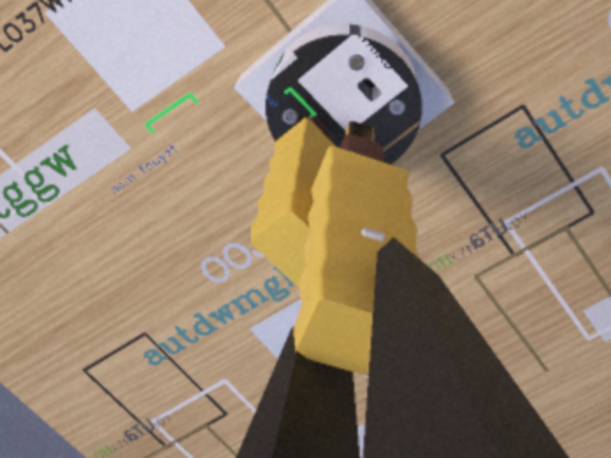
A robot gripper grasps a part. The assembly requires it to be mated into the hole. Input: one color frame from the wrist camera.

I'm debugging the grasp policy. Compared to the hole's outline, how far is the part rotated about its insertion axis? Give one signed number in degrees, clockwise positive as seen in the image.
-29°
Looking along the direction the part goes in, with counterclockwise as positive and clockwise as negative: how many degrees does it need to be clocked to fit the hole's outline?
-29°
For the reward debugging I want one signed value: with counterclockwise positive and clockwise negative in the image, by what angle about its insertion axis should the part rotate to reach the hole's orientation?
-29°
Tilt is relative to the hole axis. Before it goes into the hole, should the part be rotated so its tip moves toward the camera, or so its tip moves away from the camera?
It should be rotated so its tip moves away from the camera.
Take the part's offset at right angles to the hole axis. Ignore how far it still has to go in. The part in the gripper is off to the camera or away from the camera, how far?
Away from the camera, 2.1 mm.
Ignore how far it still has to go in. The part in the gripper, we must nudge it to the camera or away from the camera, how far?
To the camera, 2.1 mm.
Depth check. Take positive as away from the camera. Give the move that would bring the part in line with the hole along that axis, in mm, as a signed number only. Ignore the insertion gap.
-2.1
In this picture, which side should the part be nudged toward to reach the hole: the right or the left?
It should be nudged toward the right.
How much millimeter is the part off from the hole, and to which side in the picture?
3.0 mm to the left
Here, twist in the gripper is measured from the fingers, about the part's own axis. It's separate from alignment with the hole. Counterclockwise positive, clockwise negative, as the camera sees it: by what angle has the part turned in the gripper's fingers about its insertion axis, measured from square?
23°
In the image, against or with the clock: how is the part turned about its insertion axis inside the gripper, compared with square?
against the clock
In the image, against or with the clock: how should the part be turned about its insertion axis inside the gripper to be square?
with the clock
